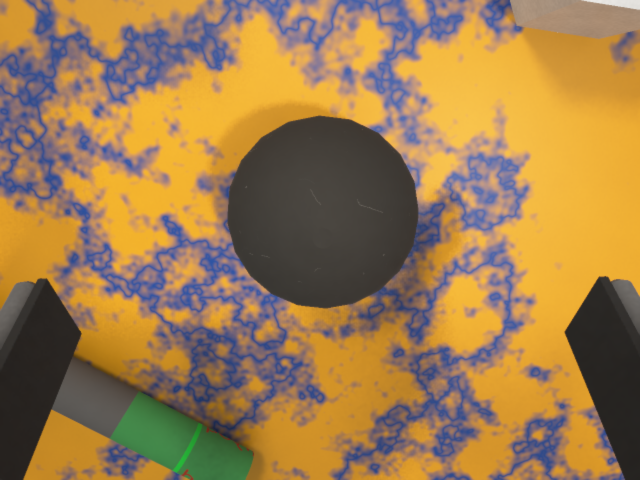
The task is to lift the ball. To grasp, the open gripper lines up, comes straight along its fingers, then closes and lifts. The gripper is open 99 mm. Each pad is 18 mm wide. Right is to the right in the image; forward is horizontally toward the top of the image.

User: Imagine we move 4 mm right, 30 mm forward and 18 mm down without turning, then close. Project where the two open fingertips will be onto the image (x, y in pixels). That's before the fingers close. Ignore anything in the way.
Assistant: [107, 142] and [574, 140]

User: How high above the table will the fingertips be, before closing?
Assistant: 38 mm

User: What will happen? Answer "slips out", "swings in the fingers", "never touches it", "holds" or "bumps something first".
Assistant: slips out
